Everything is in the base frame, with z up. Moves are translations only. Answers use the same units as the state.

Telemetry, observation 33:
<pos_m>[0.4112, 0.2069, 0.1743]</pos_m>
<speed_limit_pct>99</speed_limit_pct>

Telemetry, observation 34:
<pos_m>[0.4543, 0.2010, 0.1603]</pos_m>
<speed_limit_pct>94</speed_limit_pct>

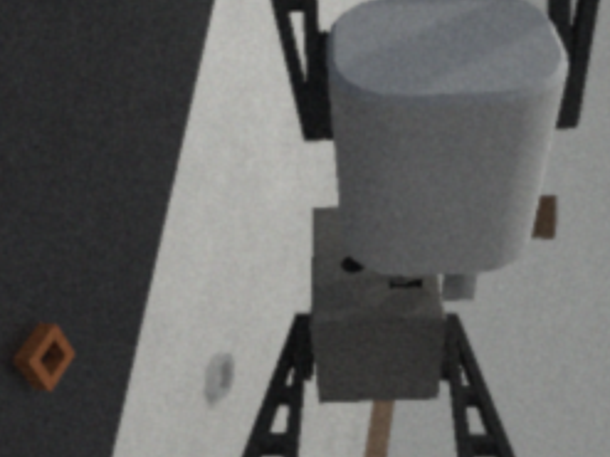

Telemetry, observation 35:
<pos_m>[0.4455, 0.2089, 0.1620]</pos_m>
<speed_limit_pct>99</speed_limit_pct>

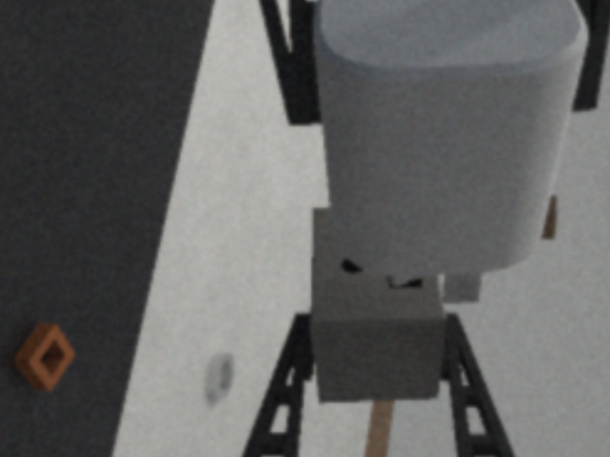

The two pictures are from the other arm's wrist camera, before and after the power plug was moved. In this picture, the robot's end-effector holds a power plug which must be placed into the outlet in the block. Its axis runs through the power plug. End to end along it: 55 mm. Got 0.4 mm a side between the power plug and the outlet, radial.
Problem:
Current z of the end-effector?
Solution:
0.1620 m
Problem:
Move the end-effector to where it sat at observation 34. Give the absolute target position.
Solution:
[0.4543, 0.2010, 0.1603]
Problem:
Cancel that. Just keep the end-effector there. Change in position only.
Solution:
[0.0000, 0.0000, 0.0000]
